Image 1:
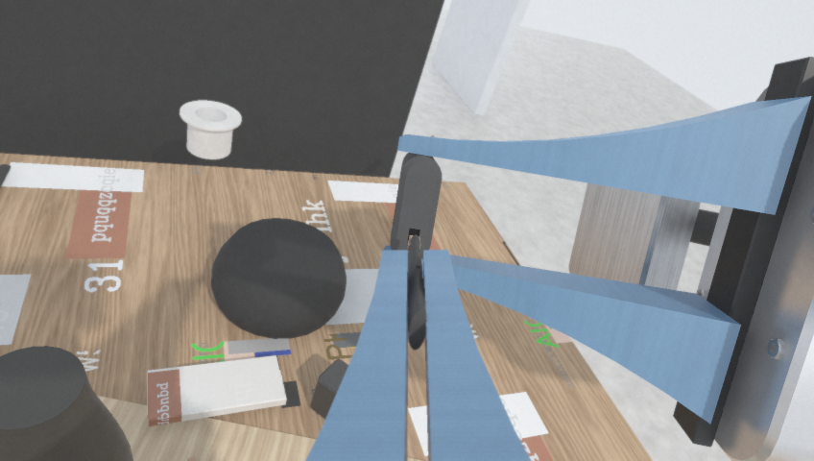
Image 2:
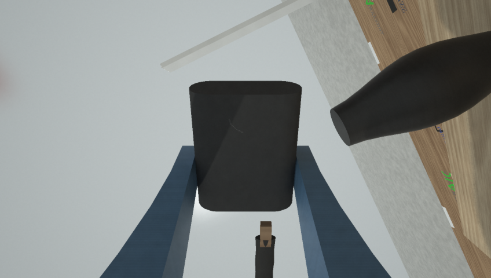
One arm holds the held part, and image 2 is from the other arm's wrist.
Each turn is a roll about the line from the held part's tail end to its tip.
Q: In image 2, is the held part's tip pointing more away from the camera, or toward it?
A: Toward
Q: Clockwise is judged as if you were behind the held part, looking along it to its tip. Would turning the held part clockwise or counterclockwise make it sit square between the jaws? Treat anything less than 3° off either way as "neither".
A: Counterclockwise
